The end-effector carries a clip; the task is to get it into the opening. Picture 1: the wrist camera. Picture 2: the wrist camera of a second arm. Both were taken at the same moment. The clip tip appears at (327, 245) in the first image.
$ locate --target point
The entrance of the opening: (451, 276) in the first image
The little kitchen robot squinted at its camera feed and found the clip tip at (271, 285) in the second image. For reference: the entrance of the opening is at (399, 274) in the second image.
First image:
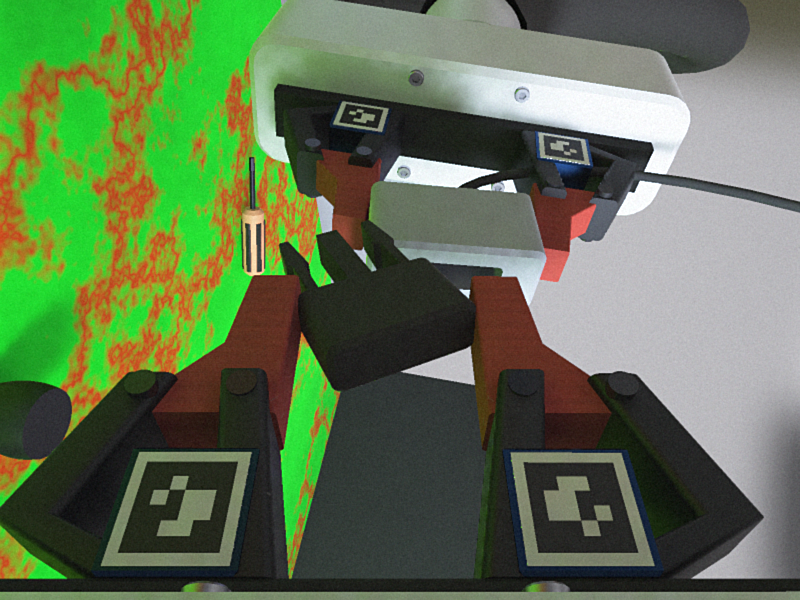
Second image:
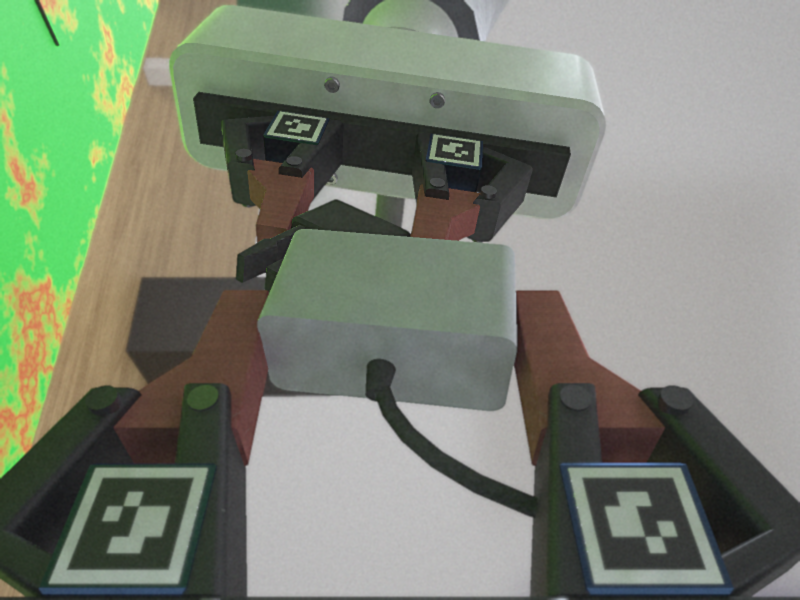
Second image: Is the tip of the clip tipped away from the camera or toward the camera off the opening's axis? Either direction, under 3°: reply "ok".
toward
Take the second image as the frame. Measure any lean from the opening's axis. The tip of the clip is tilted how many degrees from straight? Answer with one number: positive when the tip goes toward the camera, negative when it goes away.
+9°
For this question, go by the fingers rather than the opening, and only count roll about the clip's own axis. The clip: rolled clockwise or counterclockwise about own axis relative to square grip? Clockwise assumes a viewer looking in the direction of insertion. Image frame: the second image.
counterclockwise
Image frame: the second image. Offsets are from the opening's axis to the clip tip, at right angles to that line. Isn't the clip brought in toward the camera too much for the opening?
No
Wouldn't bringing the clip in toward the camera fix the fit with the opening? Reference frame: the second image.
Yes
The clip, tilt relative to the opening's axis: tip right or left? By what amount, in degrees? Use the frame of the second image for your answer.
left, 26°
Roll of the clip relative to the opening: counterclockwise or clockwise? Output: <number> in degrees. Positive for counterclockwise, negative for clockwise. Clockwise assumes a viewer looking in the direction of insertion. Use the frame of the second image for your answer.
8
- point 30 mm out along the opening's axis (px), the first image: (460, 371)
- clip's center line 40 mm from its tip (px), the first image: (399, 338)
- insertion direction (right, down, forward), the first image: [0.00, -0.71, 0.70]
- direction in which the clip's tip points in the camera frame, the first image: [-0.41, -0.48, 0.78]
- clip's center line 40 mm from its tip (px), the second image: (364, 233)
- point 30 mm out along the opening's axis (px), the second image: (415, 193)
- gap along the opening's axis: 5.3 mm
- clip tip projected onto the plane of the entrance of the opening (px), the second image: (265, 301)
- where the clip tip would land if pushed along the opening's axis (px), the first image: (329, 231)
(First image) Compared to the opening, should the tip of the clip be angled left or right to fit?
Right.
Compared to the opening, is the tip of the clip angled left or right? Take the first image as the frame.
Left.
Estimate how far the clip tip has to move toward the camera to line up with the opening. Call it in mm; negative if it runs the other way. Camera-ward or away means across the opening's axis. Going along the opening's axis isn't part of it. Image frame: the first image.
-14.1
